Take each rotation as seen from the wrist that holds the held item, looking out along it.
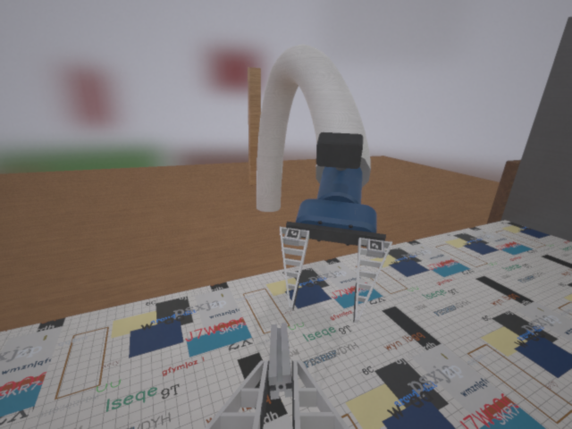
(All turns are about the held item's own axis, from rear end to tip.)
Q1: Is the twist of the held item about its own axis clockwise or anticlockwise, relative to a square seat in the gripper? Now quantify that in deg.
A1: Anticlockwise, 5.9 degrees
